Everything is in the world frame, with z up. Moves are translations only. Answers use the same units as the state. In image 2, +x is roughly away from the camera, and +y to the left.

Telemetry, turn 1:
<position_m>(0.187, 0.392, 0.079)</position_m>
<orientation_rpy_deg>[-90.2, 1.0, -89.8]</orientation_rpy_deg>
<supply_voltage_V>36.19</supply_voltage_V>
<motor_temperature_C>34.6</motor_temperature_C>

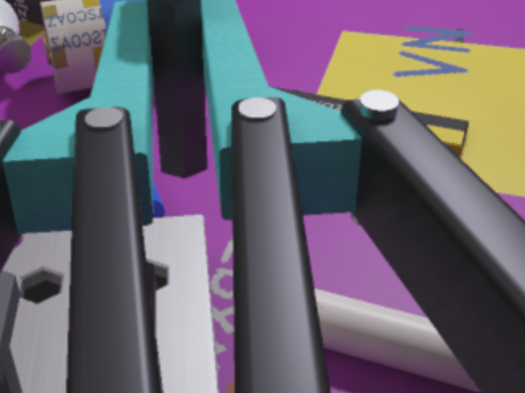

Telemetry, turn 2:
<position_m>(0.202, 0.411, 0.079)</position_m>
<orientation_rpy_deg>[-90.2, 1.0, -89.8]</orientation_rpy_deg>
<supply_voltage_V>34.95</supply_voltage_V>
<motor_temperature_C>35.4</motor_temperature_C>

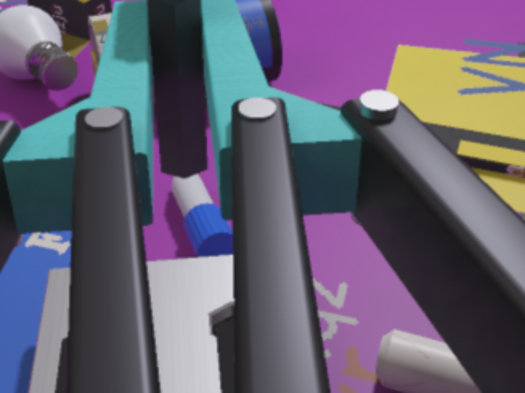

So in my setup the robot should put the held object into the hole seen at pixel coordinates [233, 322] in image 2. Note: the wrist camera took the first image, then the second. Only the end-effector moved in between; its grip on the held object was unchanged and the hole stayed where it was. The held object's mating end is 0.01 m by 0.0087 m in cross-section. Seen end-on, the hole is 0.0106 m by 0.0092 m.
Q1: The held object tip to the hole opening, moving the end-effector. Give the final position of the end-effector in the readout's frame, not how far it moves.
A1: (0.198, 0.403, 0.040)
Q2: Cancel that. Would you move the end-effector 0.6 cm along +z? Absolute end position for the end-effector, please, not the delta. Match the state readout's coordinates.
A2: (0.202, 0.411, 0.085)
